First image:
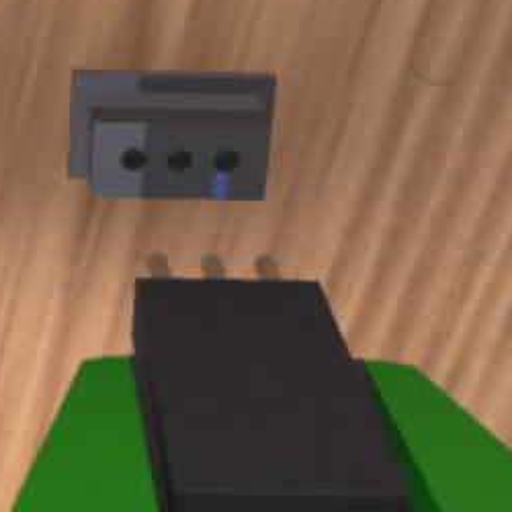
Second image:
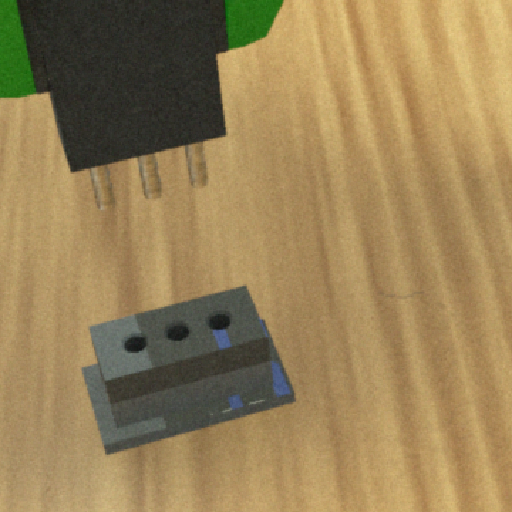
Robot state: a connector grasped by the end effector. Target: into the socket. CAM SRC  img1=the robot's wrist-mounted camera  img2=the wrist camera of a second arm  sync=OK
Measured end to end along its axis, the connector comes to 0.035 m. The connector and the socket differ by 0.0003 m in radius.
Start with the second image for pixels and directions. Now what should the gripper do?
It's lined up and straight, so push it straight in.

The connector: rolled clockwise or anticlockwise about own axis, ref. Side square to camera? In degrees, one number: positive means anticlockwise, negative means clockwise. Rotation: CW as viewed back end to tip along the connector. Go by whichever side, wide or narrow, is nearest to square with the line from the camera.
+7
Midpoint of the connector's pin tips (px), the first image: (210, 262)
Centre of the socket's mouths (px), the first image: (180, 162)
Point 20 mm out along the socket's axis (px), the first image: (207, 256)
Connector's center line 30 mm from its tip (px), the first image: (274, 480)
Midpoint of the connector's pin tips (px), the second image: (153, 193)
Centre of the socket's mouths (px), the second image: (177, 331)
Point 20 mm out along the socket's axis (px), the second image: (153, 201)
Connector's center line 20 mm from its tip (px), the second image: (124, 35)
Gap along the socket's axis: 21.1 mm
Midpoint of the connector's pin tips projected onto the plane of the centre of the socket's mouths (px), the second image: (179, 331)
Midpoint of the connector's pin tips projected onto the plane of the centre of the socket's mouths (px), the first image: (181, 162)
